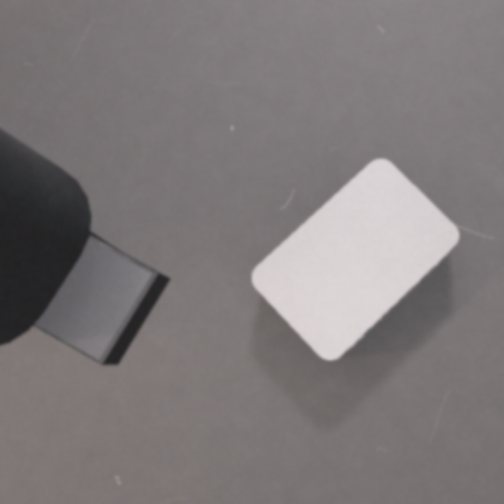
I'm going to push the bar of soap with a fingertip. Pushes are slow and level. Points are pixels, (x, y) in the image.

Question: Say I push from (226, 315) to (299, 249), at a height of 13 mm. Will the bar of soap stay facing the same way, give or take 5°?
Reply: No
